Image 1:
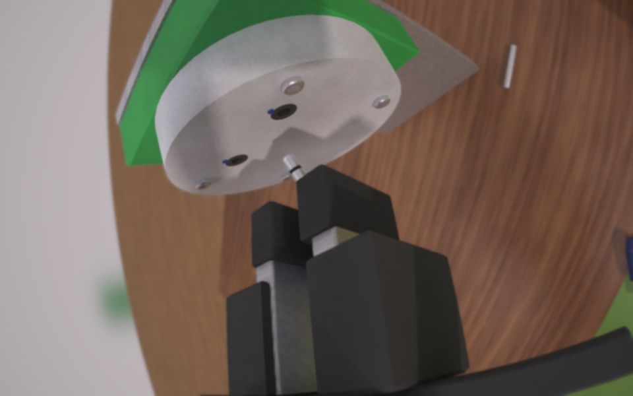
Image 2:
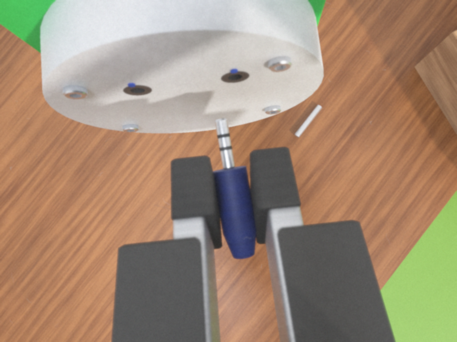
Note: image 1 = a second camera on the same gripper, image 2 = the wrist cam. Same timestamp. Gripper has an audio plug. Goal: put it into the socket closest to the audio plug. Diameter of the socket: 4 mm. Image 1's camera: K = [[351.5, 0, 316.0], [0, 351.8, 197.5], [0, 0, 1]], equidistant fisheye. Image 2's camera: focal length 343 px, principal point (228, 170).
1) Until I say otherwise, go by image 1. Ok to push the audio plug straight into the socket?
No. Tilt the audio plug's back end 10° left and 7° toward the camera, pivoting on its tip. Move the audio plug 3.8 mm right and 3.6 mm toward the camera. Then push it straight in.

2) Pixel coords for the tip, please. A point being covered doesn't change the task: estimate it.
(286, 156)

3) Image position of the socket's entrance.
(283, 112)

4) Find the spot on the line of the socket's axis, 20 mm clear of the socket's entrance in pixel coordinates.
(309, 174)

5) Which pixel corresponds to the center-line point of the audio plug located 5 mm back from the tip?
(296, 170)

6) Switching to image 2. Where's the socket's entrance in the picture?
(235, 77)

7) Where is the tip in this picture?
(220, 119)

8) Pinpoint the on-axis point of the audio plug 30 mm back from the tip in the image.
(238, 224)

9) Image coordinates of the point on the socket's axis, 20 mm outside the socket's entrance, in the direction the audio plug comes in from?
(243, 147)

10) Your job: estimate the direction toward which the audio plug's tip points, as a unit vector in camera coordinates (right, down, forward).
[-0.17, -0.98, -0.08]

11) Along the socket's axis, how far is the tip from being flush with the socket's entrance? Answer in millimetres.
11.4 mm

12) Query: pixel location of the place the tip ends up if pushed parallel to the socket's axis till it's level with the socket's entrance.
(216, 79)

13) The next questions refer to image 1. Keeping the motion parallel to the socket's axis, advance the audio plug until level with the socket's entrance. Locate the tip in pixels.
(273, 122)

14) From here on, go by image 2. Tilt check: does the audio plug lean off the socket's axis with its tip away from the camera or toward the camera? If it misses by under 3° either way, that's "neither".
toward

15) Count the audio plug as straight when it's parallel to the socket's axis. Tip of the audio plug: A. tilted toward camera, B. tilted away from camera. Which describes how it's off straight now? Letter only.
A

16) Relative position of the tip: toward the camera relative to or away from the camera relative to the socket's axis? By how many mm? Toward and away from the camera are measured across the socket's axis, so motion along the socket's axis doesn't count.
away, 0.3 mm
